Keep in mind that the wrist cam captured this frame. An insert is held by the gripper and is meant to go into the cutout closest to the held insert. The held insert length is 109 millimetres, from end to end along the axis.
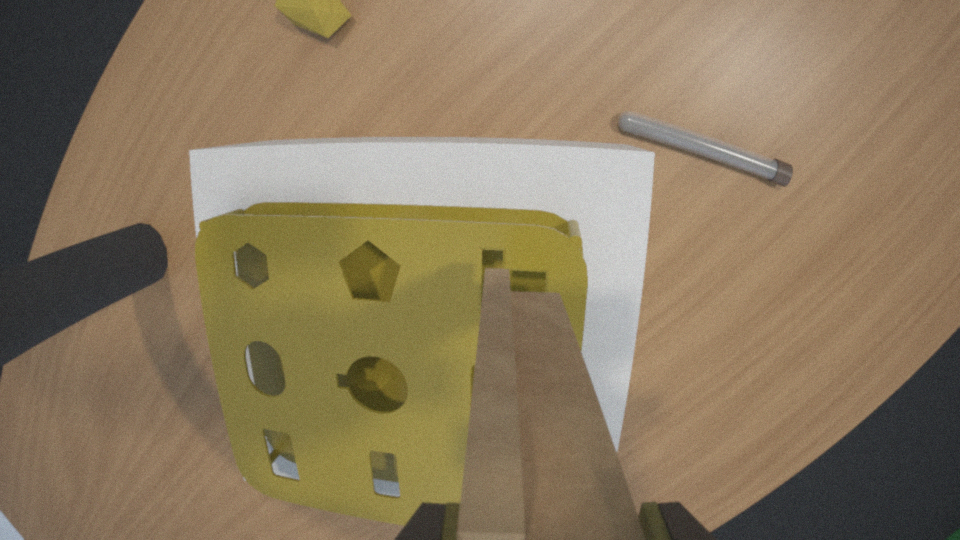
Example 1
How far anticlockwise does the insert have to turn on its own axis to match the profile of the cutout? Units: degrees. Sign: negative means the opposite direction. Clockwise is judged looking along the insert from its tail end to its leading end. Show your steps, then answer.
Across its leading end, its midline runs from [487, 303] to [555, 305]
Matched to the cutout, that would run from [487, 303] to [555, 305]
So it's rolled about 0°
So: 0

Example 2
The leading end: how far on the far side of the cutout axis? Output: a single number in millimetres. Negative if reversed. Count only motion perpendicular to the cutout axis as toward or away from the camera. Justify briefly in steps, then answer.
Leading end at [521, 304], cutout at [513, 283]
Gap along the axis ≈ 26.9 mm
Pushed straight in, it lands at [526, 278]
Its miss has a component of 7.7 px nearer to the camera
Scale that way ≈ 2.66 px/mm
Offset = 7.7 / 2.66 = 2.9 mm
So: -2.9

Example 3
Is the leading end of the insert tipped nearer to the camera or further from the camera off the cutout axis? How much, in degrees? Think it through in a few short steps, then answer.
Leading end at [521, 304]
50 mm back along its center line: [530, 378]
If it were straight, that would be at [505, 383]
The difference has a component of 9.7 px nearer to the camera
At about 4.03 px/mm, that's 9.7 / 4.03 = 2.4 mm
Its tail end leans asin(2.4 / 50) = 3° that way, so its leading end points further from the camera
So: Further, 3°
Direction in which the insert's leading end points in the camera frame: [0.04, -0.26, 0.97]
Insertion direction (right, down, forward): [0.15, -0.28, 0.95]
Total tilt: 6°
